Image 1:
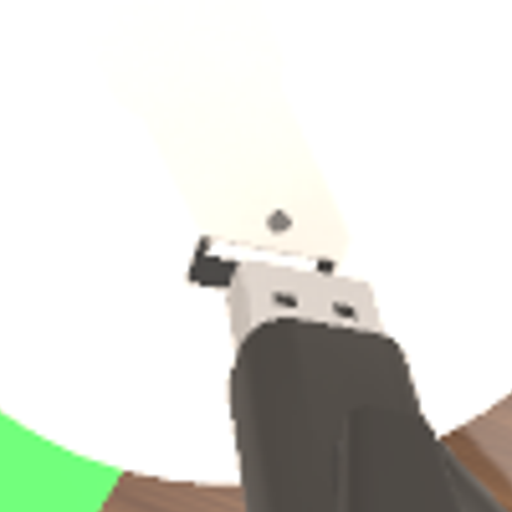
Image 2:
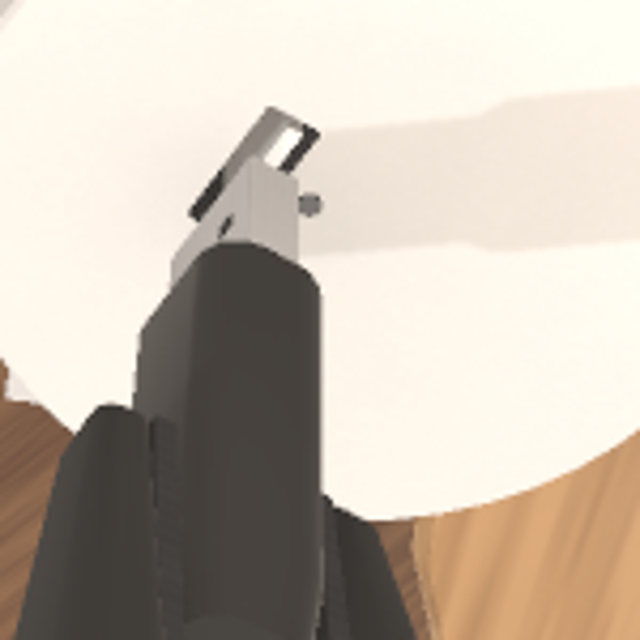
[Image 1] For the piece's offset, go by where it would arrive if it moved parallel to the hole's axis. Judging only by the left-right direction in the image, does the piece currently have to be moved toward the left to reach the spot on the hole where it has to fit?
Yes
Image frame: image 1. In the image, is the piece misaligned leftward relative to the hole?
No
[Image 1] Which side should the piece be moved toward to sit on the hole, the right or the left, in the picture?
left
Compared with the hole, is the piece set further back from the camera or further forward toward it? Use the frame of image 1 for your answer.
Further back
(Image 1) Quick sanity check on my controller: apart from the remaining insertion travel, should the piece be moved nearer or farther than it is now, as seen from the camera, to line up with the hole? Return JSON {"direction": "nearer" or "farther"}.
{"direction": "nearer"}
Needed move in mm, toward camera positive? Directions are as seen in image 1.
1 mm
